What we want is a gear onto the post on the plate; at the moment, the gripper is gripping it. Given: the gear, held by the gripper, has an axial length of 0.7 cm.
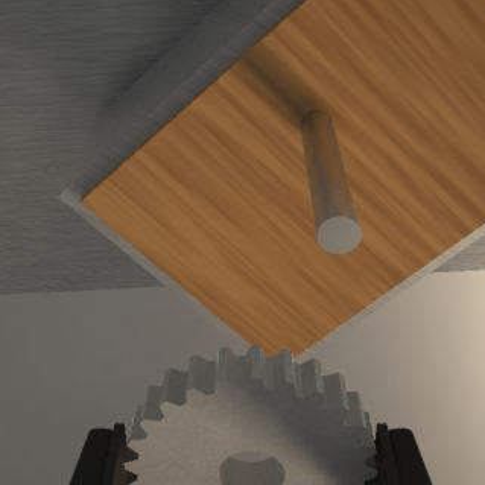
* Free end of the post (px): (339, 235)
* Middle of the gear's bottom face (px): (251, 439)
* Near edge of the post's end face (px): (338, 216)
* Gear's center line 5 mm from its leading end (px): (251, 463)
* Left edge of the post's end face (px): (317, 237)
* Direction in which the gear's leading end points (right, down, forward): [0.01, -0.41, 0.91]
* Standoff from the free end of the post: 32.2 mm
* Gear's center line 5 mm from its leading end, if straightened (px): (251, 463)
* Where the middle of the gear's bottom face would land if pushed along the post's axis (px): (251, 316)
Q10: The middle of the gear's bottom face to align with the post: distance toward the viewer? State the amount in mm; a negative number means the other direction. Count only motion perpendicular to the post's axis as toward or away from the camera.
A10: 18.9
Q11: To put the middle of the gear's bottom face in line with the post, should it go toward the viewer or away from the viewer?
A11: Toward
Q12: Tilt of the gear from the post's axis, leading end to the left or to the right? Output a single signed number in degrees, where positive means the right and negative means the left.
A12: 0
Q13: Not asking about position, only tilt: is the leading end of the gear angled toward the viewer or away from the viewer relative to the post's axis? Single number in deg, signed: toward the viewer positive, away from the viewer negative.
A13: 0
